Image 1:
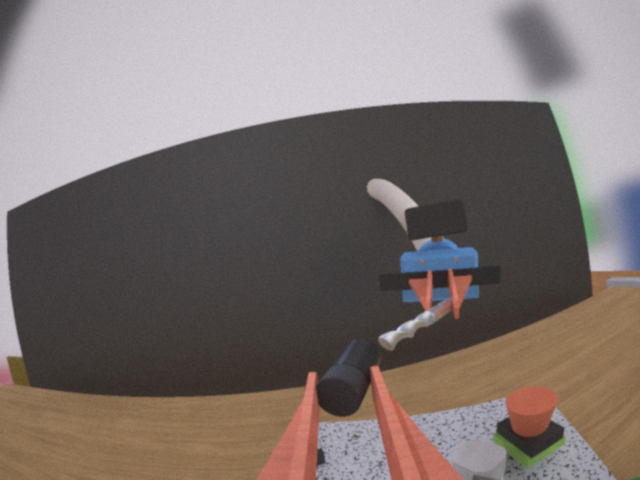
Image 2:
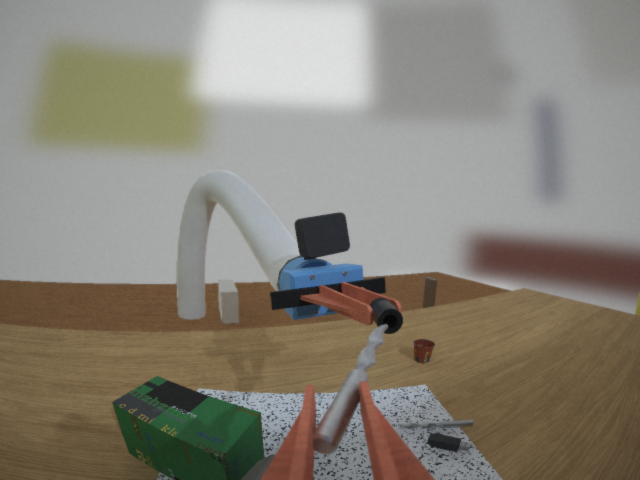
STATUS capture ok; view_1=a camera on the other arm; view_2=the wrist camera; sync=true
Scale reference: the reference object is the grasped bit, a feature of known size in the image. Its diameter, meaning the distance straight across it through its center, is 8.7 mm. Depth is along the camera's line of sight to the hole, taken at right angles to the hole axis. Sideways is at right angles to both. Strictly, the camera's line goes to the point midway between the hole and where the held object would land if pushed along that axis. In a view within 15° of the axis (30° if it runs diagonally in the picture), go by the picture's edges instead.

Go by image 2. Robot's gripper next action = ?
Tilt the grasped bit's back end 20 degrees right and 6 degrees up in the image, pivoting on its leading end. Shift the grasped bit 7.6 mm right and 0.6 mm up in the image. Then guide it straight in.
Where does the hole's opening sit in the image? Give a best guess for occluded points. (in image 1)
[362, 355]
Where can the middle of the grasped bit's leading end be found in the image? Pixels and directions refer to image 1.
[385, 343]
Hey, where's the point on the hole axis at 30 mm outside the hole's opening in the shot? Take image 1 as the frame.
[376, 330]
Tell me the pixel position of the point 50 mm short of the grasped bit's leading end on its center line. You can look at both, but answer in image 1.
[427, 318]
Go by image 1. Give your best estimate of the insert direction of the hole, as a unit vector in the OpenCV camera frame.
[-0.36, 0.08, -0.93]
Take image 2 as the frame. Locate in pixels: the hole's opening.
[390, 321]
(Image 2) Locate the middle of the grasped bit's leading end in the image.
[381, 329]
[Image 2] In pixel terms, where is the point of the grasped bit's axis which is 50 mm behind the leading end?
[359, 375]
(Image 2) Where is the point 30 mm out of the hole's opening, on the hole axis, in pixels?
[402, 337]
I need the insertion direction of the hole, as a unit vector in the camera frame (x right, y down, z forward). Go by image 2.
[0.02, 0.00, 1.00]
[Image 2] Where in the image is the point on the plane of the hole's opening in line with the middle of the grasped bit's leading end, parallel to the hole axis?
[377, 323]
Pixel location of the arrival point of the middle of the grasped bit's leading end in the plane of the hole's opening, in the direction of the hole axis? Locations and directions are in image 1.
[380, 355]
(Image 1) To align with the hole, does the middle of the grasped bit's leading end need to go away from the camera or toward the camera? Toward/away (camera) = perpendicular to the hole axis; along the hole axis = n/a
Away
